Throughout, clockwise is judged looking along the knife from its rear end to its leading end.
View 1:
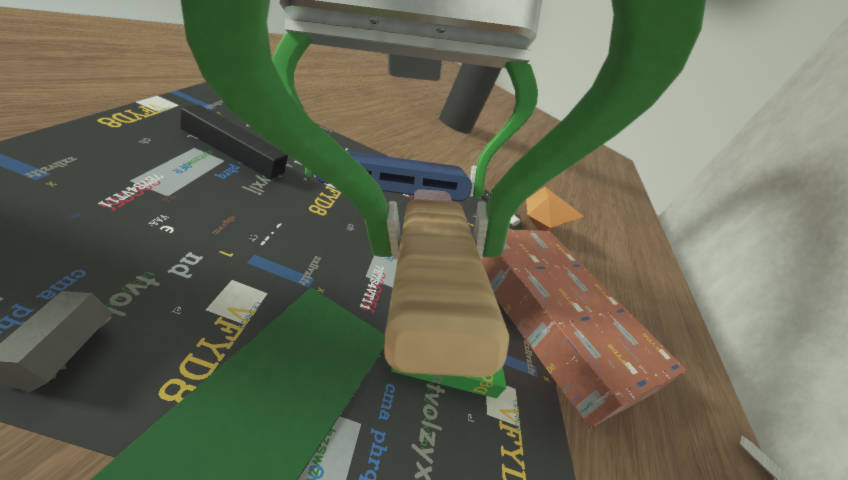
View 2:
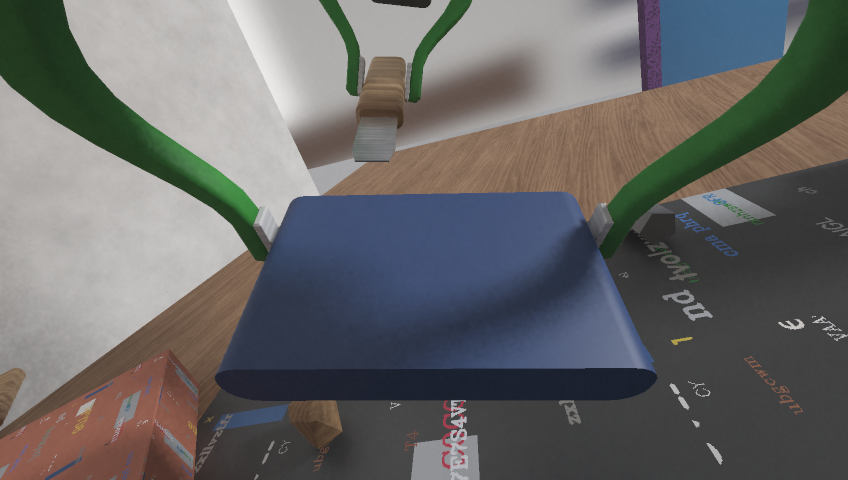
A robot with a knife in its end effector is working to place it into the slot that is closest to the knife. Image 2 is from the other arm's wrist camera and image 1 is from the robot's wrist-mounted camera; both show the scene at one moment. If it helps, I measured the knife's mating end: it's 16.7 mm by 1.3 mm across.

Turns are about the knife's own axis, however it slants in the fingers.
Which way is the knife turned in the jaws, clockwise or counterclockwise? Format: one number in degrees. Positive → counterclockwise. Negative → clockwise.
-5
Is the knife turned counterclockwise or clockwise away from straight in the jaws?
clockwise
